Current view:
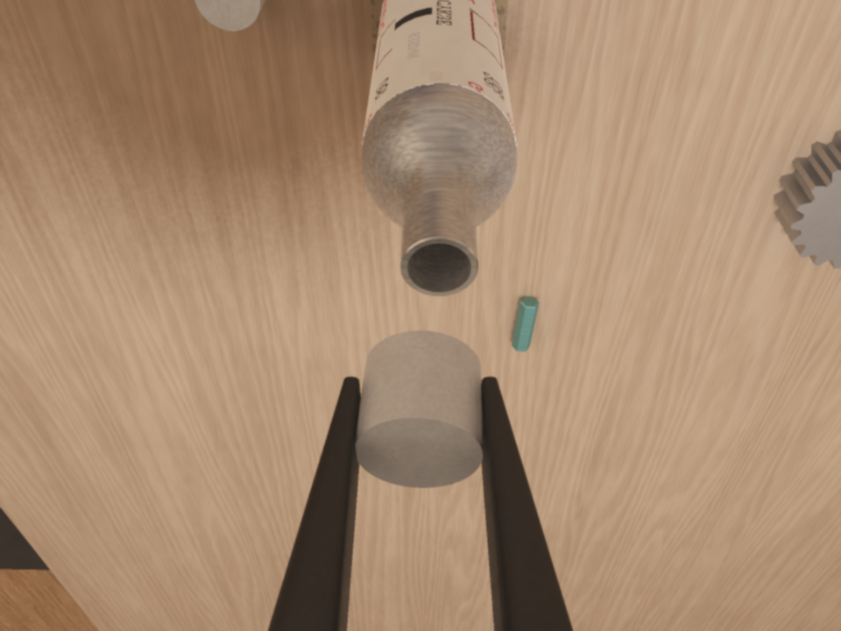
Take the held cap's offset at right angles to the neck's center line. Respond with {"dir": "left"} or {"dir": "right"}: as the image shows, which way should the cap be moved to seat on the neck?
{"dir": "right"}

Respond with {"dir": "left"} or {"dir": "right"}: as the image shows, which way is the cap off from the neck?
{"dir": "left"}

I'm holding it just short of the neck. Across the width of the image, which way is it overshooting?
To the left.

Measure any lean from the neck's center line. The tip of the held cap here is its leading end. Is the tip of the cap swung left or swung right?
It's swung right.

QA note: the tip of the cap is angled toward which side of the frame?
Right

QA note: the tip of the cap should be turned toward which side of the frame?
Left

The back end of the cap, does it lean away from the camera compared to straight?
Yes

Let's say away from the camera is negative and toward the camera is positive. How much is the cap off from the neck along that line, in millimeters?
-7.6 mm

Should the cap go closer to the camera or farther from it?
Closer
